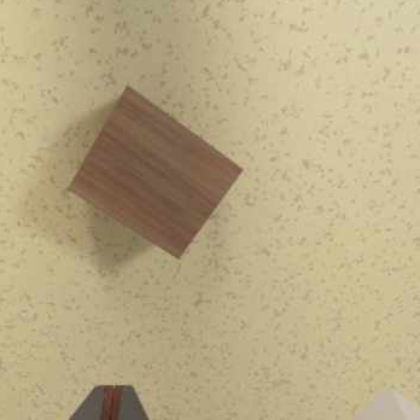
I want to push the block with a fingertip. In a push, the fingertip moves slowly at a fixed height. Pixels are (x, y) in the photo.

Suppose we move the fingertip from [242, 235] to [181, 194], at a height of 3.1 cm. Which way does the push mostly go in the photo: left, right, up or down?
left

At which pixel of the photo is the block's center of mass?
[154, 172]

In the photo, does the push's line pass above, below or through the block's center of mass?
Through it

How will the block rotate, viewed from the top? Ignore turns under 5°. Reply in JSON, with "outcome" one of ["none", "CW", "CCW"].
{"outcome": "none"}
